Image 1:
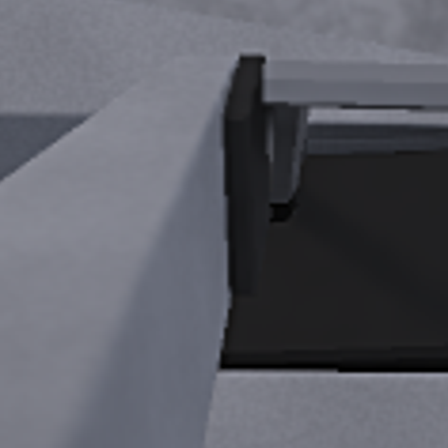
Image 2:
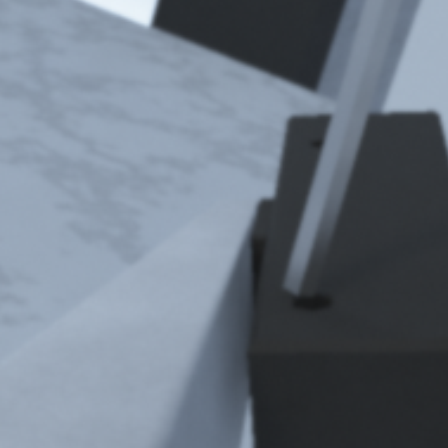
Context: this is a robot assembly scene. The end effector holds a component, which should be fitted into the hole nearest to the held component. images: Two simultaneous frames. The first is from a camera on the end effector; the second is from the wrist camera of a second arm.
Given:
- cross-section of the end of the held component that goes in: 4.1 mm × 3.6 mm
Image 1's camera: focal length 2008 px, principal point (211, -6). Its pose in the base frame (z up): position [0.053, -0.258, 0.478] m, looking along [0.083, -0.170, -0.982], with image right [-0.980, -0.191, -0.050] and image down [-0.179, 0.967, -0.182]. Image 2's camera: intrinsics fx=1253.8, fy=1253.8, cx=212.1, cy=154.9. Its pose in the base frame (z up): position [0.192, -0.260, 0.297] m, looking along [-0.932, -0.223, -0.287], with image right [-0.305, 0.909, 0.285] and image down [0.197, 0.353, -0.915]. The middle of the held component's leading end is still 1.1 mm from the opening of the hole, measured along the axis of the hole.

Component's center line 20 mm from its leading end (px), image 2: (347, 123)

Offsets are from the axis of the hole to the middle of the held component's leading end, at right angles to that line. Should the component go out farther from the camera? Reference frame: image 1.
No

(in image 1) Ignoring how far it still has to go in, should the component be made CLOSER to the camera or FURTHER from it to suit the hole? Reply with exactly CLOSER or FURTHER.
CLOSER

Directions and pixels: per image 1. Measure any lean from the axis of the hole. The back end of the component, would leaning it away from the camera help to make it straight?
Yes

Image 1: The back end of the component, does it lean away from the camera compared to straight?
No

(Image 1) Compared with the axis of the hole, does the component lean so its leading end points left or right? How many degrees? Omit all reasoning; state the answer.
2 degrees left

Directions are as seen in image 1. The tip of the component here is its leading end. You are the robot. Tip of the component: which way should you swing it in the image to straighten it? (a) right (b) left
a
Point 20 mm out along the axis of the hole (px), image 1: (263, 127)
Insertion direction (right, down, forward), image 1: [0.10, 0.51, 0.86]
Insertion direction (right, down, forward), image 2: [0.06, 0.95, 0.30]
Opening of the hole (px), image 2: (313, 301)
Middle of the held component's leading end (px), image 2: (298, 290)
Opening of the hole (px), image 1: (276, 204)
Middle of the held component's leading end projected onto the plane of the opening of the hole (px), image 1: (279, 191)
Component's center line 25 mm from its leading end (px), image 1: (281, 156)
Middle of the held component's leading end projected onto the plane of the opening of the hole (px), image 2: (298, 299)
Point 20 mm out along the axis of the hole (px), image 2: (305, 130)
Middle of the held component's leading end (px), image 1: (279, 187)
